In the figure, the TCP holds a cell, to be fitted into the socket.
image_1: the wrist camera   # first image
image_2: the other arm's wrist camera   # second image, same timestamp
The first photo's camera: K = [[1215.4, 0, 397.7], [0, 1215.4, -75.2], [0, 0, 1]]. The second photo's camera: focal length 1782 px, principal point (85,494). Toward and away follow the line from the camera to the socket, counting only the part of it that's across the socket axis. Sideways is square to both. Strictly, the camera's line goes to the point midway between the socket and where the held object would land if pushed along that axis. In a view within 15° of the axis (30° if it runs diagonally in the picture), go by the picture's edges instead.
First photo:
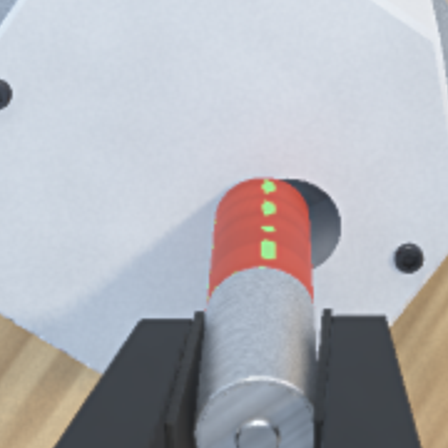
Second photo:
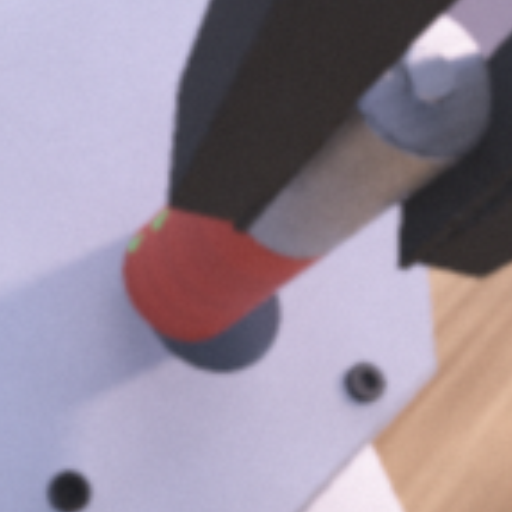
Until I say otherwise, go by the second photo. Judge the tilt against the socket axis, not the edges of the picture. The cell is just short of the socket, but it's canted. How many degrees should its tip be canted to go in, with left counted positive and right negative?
-4°

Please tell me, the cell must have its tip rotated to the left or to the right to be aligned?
To the right.

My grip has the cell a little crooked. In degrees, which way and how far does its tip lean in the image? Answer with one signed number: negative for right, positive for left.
4°

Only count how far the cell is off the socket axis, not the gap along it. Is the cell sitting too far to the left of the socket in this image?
Yes

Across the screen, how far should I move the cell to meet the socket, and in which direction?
4.3 mm to the right
